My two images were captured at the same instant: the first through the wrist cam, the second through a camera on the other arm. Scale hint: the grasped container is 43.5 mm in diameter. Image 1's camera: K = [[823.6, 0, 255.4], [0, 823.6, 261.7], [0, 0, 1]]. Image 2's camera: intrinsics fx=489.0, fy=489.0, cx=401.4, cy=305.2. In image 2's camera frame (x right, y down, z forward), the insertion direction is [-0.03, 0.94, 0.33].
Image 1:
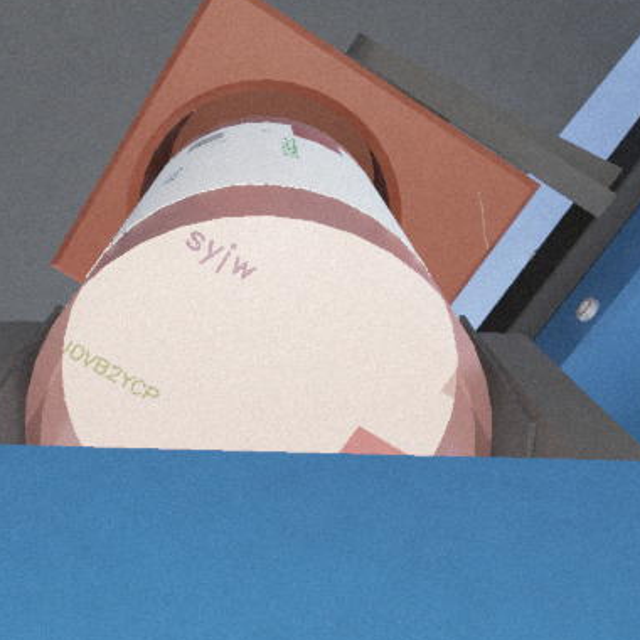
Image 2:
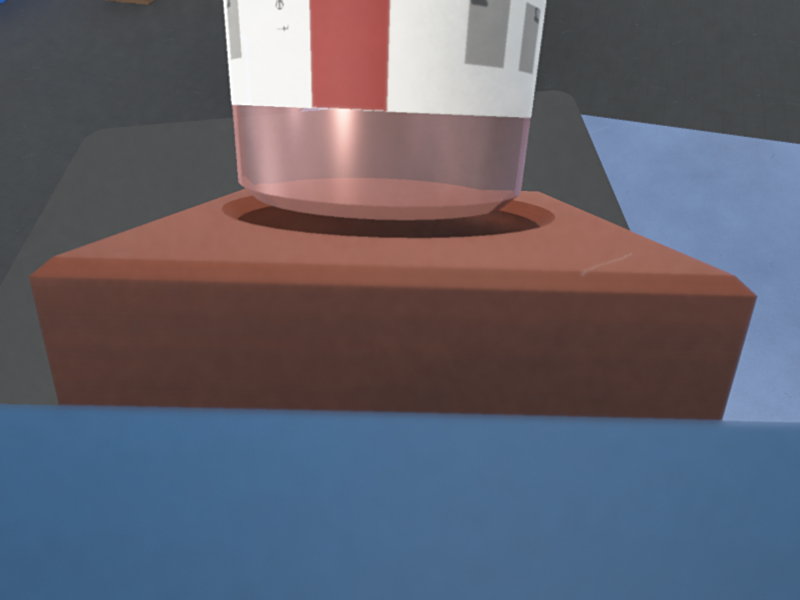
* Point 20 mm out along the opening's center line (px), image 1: [257, 247]

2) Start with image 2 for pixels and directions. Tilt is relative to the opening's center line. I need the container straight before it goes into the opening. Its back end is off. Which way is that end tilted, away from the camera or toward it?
Toward the camera.

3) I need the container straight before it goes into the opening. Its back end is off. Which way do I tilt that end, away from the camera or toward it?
Away from the camera.
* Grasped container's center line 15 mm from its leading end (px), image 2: [384, 92]
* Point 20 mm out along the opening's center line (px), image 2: [392, 71]
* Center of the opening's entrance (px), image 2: [390, 205]
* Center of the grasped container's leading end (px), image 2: [381, 194]
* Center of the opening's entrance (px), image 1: [262, 220]
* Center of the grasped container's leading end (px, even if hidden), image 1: [262, 231]
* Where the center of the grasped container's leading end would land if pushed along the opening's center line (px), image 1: [263, 229]
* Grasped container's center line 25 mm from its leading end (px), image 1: [261, 270]

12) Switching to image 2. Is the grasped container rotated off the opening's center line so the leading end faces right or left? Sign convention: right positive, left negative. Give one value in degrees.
-1

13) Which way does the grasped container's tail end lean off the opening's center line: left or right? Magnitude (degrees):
1 deg right
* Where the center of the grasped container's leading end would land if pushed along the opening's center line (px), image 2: [381, 206]

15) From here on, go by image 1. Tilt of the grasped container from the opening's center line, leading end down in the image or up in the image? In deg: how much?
1 deg up

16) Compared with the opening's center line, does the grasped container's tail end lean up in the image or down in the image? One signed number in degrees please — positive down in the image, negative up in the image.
1
